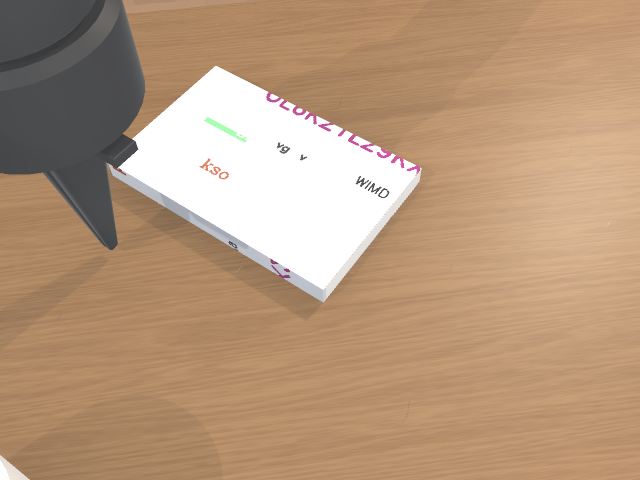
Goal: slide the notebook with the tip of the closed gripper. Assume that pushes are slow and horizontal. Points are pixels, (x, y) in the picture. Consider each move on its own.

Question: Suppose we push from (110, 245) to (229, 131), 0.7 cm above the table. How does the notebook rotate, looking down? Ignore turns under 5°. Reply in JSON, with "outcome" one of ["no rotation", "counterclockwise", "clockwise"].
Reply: {"outcome": "clockwise"}

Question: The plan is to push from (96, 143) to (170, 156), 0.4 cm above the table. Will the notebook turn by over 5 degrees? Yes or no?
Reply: No

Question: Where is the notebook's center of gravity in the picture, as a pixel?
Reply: (264, 171)

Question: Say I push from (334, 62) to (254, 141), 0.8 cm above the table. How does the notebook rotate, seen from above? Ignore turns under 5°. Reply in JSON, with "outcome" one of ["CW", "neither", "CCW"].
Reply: {"outcome": "CCW"}

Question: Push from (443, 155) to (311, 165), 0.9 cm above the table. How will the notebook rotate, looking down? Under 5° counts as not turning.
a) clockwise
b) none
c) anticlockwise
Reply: a

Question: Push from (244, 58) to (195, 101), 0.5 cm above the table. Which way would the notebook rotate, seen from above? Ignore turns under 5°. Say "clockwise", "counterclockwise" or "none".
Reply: counterclockwise

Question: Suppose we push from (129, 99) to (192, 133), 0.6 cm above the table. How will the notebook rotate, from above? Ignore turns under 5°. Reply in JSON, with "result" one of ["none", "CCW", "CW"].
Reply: {"result": "none"}

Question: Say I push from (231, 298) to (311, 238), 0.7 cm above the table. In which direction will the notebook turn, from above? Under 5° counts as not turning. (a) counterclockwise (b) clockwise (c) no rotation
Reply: a

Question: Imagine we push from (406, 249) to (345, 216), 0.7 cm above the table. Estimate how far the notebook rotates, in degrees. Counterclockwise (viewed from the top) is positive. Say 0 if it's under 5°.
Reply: 0

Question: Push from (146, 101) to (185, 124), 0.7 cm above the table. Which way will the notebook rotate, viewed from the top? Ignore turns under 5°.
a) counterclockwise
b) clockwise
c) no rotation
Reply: c
